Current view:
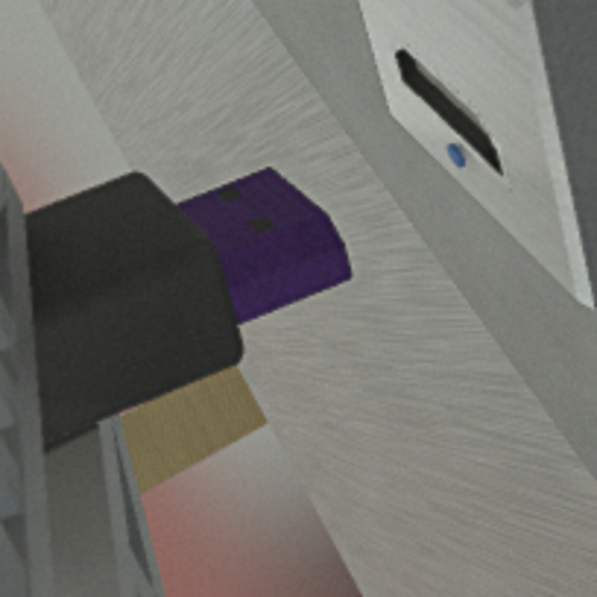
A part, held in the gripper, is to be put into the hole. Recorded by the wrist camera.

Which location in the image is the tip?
x=306, y=214
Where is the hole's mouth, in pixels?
x=445, y=104
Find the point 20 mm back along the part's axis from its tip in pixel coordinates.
x=49, y=317
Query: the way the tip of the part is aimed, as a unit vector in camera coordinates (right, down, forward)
[0.92, -0.35, 0.15]
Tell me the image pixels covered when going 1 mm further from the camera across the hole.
3.9
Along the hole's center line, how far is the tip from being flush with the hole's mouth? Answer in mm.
14 mm
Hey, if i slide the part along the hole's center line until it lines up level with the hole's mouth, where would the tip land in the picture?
x=468, y=126
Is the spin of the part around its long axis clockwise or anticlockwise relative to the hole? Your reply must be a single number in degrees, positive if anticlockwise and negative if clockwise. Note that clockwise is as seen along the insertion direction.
15
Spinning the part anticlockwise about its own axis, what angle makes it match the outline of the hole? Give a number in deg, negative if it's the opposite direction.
-15
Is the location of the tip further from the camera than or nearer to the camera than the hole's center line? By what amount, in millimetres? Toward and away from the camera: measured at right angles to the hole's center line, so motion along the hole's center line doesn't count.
nearer, 2 mm
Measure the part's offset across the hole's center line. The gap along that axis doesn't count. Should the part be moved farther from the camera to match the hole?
Yes
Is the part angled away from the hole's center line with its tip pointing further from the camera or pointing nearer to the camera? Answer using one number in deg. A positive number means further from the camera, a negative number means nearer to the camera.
5
